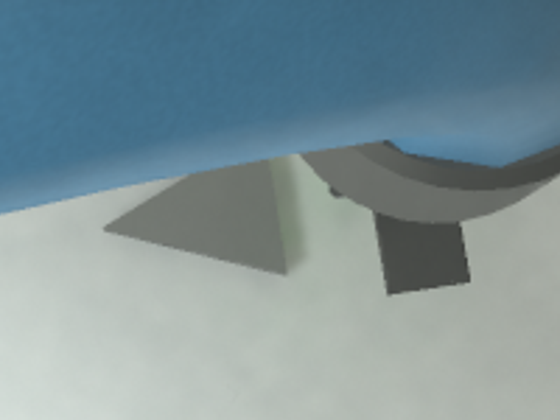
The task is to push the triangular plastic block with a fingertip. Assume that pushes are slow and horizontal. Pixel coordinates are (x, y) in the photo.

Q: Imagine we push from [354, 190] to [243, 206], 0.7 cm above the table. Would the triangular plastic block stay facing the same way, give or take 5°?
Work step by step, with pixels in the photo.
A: In the photo, it goes mostly left.
The center of mass is at [218, 212].
The push's line passes through the center of mass.
Pushing left, through the center of mass, slides it with almost no turn.
Answer: Yes
